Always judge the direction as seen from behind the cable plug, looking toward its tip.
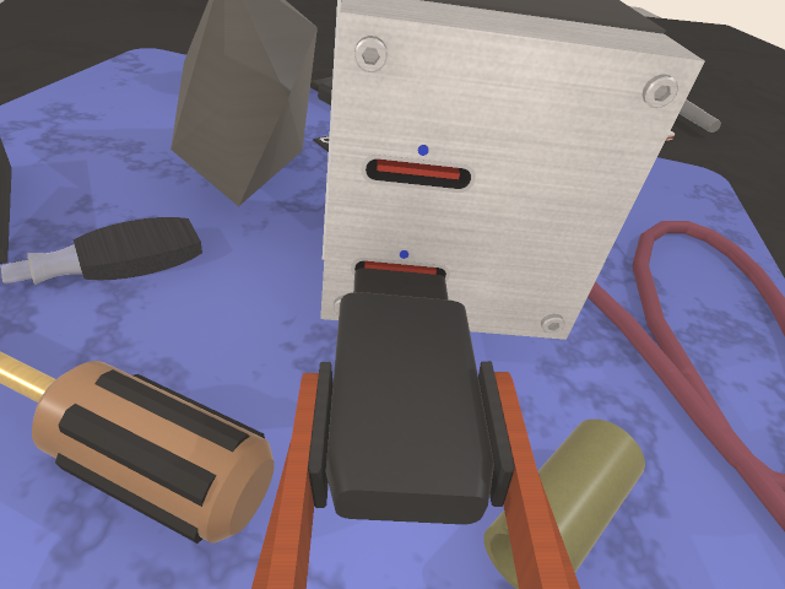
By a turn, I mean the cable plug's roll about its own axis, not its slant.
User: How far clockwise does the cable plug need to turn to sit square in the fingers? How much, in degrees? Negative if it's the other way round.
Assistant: -7
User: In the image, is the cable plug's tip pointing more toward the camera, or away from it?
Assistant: Away
